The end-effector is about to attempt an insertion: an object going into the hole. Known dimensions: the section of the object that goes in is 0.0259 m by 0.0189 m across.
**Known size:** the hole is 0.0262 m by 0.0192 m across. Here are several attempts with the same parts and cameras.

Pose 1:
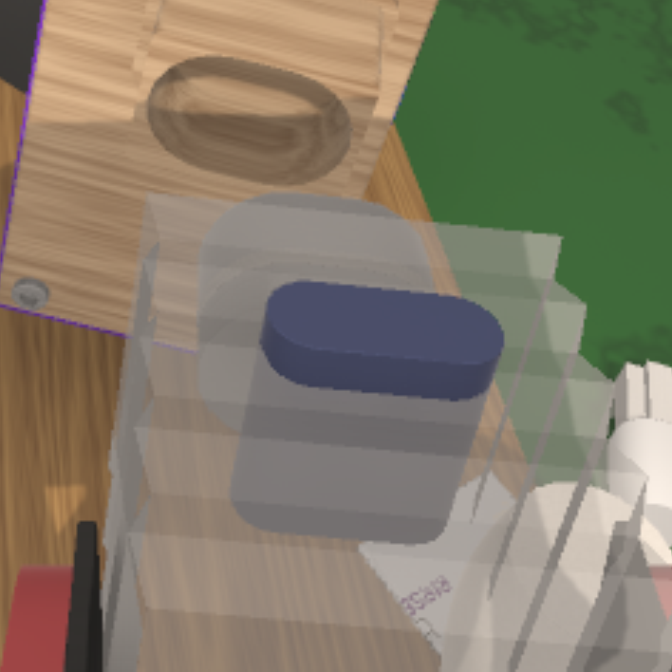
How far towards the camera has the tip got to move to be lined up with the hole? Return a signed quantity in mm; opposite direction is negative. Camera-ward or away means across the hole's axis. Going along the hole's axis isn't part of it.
0

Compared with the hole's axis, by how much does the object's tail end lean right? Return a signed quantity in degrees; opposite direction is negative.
7

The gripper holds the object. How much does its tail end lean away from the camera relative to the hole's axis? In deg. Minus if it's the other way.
-6

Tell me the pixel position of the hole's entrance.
[248, 123]

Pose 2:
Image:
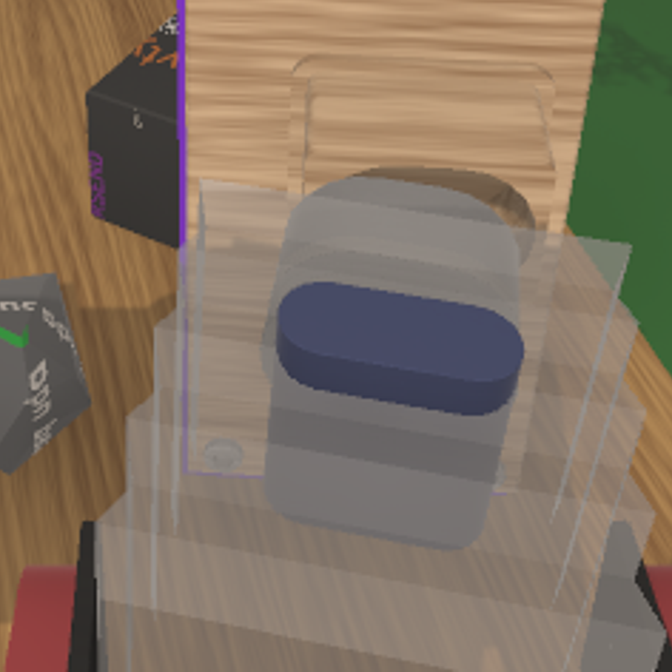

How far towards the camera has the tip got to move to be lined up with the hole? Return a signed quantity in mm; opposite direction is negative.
-6

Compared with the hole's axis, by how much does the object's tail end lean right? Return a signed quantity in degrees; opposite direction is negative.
-7

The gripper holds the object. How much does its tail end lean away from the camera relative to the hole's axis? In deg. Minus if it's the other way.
1

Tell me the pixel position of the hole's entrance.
[423, 232]

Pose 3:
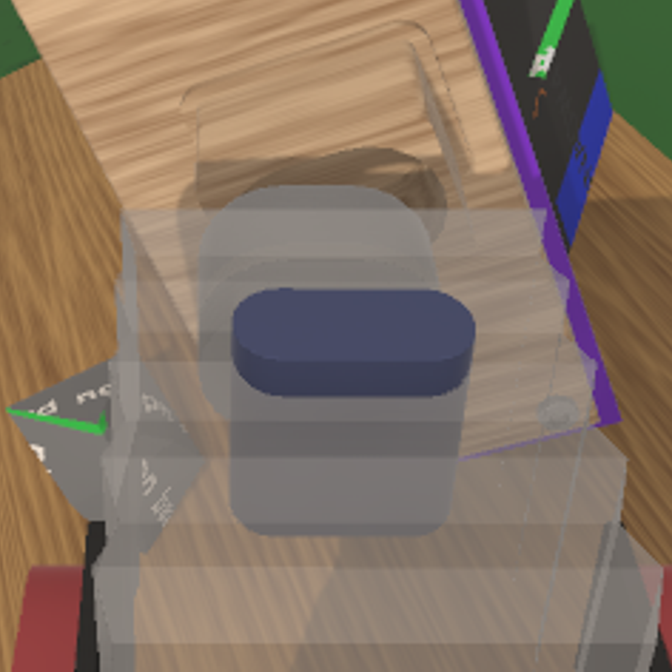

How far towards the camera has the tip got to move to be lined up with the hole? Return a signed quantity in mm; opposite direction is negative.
-3

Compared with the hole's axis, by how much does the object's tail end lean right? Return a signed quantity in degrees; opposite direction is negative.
0

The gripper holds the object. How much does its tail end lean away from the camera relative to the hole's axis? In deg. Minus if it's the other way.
1

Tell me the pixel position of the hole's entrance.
[337, 220]

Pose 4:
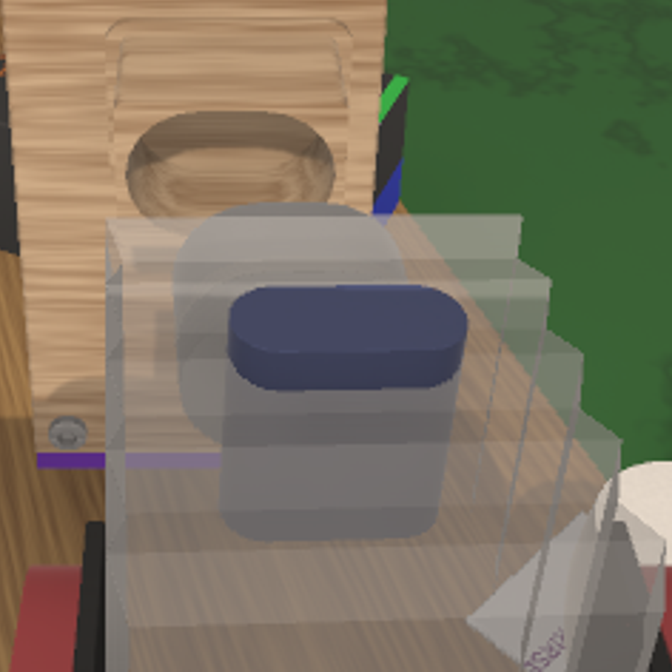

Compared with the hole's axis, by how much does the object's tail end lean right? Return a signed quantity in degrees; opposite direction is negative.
3

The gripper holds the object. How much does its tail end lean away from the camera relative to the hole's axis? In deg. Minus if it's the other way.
0

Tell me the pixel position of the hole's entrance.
[230, 176]
